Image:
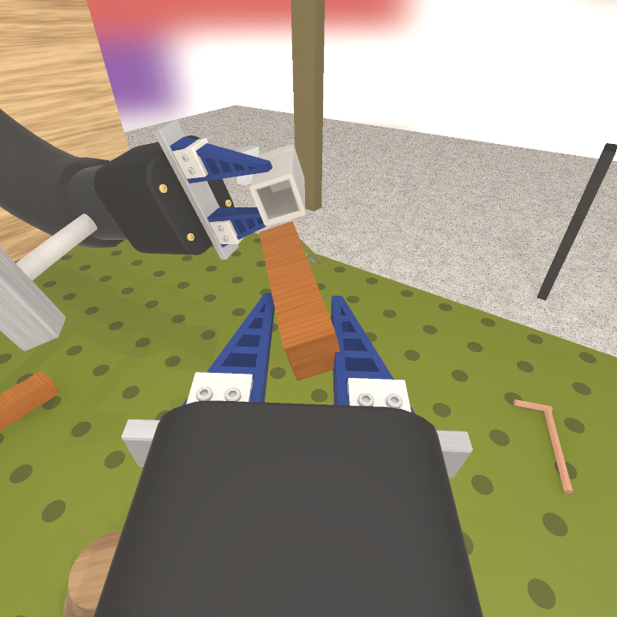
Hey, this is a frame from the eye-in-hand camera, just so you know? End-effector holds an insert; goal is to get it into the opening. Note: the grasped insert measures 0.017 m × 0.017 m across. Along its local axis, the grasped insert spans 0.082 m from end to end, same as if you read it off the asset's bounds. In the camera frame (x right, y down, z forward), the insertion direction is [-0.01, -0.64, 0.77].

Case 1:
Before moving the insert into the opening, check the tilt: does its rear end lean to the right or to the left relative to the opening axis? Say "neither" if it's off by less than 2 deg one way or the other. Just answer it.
Right
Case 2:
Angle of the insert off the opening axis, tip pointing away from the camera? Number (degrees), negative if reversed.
3.2
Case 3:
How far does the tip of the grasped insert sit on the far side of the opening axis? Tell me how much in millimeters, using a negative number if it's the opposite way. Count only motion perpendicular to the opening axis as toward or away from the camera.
7.2
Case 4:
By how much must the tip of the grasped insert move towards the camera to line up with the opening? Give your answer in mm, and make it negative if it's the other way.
7.2
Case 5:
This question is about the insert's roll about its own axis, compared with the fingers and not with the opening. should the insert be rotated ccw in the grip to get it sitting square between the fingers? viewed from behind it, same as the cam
no
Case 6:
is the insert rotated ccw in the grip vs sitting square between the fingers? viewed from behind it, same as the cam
yes
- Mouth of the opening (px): (278, 201)
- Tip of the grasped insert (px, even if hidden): (280, 241)
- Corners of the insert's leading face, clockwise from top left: (259, 232), (292, 221), (300, 250), (270, 259)
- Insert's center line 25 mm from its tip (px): (288, 267)
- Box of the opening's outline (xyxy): [256, 180, 299, 220]
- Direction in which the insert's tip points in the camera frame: [-0.19, -0.61, 0.77]
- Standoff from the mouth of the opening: 29.8 mm
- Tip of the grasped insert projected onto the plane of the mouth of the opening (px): (282, 214)
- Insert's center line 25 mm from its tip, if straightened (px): (278, 269)
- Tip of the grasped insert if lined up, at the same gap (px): (275, 227)
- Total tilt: 10.3 deg
